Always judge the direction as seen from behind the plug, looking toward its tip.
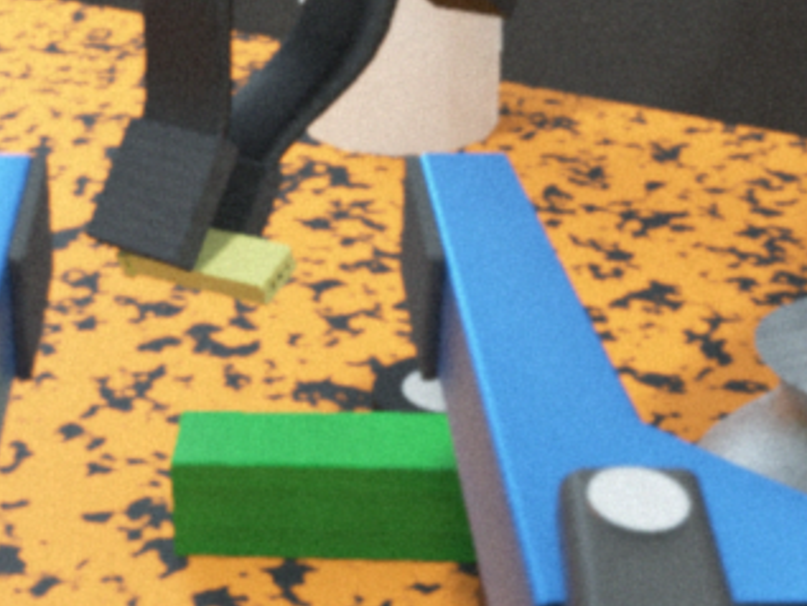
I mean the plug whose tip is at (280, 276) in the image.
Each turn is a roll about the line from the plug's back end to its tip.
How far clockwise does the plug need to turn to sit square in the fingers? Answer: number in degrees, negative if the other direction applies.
31

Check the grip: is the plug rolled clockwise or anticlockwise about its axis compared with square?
anticlockwise
